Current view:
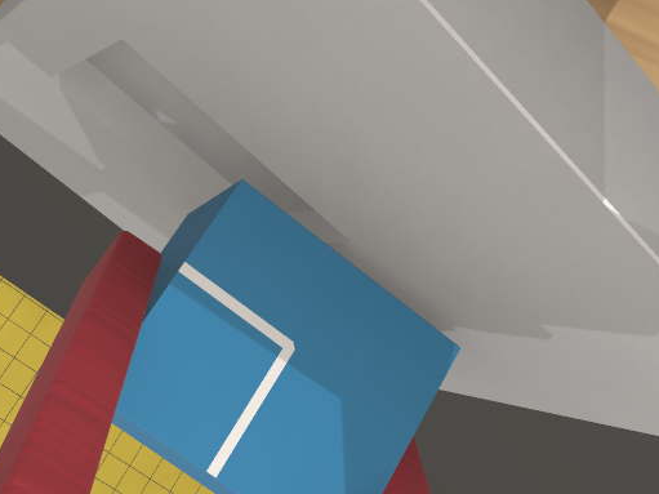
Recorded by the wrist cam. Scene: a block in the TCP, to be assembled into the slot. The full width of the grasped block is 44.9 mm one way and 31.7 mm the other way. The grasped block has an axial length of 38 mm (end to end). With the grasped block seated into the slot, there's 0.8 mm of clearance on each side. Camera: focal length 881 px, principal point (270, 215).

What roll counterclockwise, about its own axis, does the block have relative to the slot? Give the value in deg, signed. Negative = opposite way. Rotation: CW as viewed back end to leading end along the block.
13

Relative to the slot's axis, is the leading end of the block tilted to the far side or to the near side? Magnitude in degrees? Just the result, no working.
1 deg to the far side

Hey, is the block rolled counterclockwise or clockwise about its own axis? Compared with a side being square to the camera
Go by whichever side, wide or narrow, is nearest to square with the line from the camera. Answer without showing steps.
clockwise

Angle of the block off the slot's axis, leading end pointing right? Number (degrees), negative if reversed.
1

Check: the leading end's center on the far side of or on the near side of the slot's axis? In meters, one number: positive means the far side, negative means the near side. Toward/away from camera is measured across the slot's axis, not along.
0.0120

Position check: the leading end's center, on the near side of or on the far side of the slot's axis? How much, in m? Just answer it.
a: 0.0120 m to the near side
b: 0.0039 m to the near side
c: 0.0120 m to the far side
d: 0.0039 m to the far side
c

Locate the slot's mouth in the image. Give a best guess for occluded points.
(194, 157)

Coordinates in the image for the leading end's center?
(315, 276)

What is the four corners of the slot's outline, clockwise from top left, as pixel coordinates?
(48, 78), (122, 39), (351, 242), (246, 242)

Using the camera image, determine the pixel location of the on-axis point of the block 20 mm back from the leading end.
(254, 373)

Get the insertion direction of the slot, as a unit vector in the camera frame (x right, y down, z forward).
[0.50, -0.80, 0.32]

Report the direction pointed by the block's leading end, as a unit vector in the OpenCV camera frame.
[0.52, -0.78, 0.34]

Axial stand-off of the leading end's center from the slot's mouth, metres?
0.0022 m

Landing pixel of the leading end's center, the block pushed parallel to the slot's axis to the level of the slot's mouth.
(321, 265)

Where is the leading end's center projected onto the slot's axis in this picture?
(187, 168)

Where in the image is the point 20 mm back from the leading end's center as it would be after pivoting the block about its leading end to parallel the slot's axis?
(256, 375)
